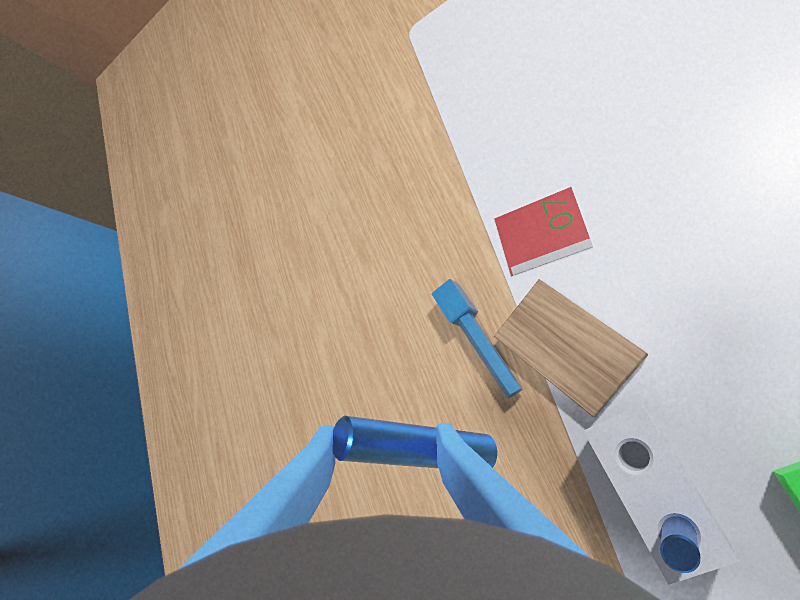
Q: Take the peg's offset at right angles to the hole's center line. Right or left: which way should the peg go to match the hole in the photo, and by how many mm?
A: Right, 42.0 mm
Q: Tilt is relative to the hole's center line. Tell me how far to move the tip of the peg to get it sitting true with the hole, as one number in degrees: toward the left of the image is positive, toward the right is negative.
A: 28°
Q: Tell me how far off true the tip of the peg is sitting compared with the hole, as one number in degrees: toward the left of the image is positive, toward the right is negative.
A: -28°
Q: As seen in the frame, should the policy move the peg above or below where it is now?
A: Below
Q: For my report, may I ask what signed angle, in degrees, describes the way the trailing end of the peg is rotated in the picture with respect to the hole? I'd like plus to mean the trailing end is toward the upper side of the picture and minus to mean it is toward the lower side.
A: +6°
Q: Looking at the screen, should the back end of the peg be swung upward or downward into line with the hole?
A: downward
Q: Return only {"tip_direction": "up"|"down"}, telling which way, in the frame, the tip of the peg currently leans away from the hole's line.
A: {"tip_direction": "down"}
